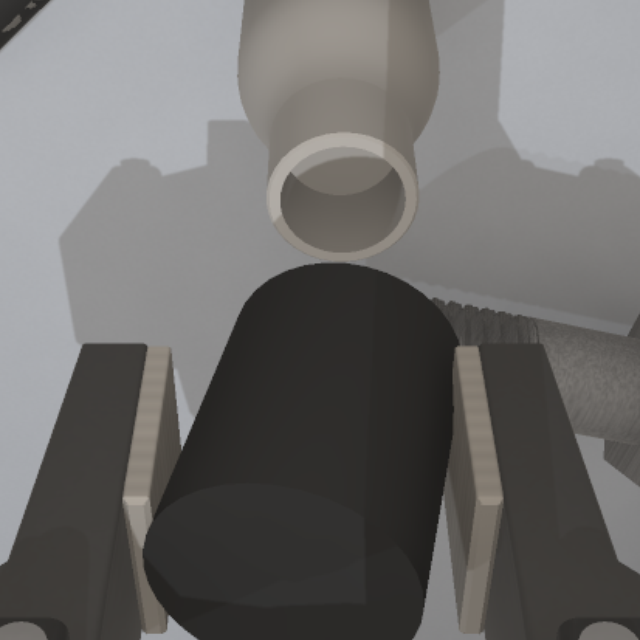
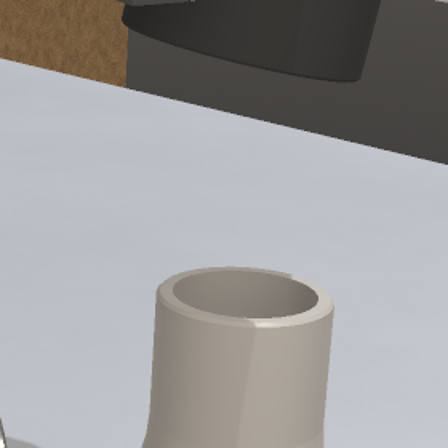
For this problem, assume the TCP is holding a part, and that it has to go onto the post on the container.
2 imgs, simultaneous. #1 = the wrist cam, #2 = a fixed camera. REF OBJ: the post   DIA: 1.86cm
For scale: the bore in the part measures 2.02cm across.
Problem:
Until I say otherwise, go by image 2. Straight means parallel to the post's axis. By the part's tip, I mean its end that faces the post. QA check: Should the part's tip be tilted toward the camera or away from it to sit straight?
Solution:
The tip should be tilted 6° away from the camera.
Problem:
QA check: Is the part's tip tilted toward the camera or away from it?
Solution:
The tip is tilted 6° toward the camera.
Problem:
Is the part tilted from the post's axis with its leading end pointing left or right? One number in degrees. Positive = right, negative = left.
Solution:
-10
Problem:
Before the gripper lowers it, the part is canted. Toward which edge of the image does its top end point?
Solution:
Right
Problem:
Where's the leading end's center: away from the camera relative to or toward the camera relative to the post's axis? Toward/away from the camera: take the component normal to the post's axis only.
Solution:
away
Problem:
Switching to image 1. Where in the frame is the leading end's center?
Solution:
(347, 357)
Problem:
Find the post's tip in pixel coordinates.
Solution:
(342, 201)
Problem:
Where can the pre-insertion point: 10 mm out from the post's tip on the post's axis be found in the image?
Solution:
(344, 249)
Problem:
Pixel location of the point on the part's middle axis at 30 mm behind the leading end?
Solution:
(285, 570)
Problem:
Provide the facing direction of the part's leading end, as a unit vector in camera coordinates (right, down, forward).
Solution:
[0.20, -0.62, 0.76]
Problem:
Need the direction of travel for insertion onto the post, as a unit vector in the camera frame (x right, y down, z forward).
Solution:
[0.00, -0.65, 0.76]
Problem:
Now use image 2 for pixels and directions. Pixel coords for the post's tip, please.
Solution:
(245, 293)
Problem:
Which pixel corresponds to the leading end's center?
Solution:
(240, 50)
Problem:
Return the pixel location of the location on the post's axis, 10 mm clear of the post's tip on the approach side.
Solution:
(252, 201)
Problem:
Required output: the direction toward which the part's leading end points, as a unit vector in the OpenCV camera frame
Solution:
[-0.23, 0.94, 0.26]
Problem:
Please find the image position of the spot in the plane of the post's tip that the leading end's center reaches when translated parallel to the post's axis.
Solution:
(224, 283)
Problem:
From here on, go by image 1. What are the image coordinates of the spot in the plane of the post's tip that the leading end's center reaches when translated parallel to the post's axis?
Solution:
(342, 226)
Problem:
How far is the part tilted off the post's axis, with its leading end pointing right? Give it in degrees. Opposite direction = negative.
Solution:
12
